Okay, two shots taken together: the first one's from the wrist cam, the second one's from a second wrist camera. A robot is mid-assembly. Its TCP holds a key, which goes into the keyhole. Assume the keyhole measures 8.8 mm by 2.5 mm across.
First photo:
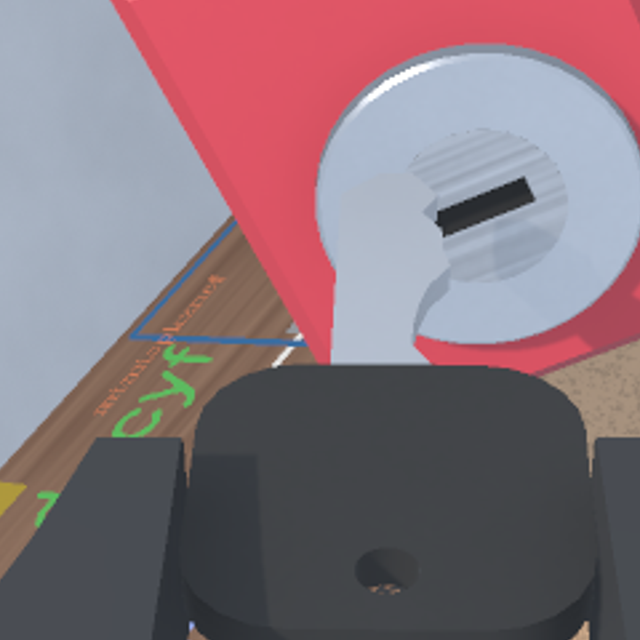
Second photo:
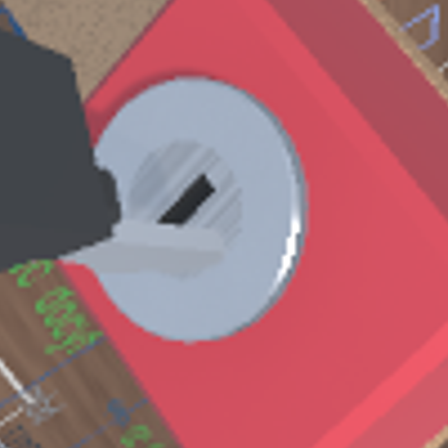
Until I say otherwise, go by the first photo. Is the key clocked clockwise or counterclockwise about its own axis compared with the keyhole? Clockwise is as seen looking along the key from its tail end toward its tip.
Clockwise

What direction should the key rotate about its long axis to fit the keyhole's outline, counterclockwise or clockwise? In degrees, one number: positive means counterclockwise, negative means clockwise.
25

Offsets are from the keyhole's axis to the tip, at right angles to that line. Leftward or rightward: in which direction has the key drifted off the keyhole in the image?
Leftward

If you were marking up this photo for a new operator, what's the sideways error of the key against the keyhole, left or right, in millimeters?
Left, 6.7 mm

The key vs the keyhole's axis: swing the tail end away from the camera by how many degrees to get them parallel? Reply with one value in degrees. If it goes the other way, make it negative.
-4

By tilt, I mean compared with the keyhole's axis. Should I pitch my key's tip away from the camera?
Yes.

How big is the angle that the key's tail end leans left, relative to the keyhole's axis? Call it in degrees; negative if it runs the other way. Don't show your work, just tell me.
1

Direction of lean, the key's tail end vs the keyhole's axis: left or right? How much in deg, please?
1° left

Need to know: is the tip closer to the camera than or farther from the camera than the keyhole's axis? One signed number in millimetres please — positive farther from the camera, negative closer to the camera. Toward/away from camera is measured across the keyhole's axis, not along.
-7.2
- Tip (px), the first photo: x=396, y=185
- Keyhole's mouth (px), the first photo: x=480, y=208
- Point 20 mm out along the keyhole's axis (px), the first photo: x=490, y=340
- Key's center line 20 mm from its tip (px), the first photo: x=393, y=340
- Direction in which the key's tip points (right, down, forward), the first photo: [0.02, -0.65, 0.76]
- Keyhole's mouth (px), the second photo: x=182, y=209
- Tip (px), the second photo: x=205, y=255
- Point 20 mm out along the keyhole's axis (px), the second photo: x=57, y=208
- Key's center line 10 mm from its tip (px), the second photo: x=142, y=250
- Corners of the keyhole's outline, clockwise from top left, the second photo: x=202, y=171, x=216, y=190, x=163, y=247, x=150, y=228
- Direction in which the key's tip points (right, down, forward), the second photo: [0.63, 0.07, 0.77]
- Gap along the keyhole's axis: 8.6 mm
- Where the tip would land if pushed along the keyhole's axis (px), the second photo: x=253, y=254
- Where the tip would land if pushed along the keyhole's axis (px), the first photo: x=396, y=133
